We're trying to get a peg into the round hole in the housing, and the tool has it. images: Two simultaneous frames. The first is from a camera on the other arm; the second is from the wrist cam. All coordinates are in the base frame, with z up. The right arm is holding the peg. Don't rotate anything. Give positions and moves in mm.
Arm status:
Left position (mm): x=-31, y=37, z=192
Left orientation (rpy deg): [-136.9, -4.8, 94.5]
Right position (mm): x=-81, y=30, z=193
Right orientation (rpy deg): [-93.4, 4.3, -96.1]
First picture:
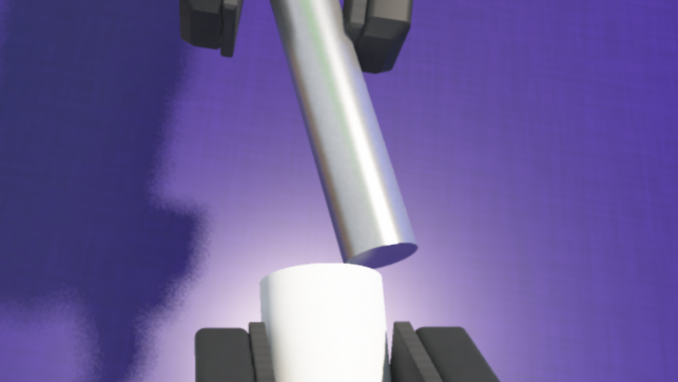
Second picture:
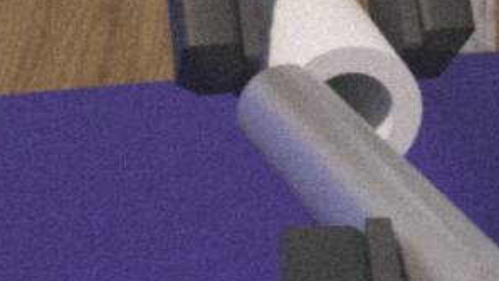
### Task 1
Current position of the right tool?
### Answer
x=-81, y=30, z=193
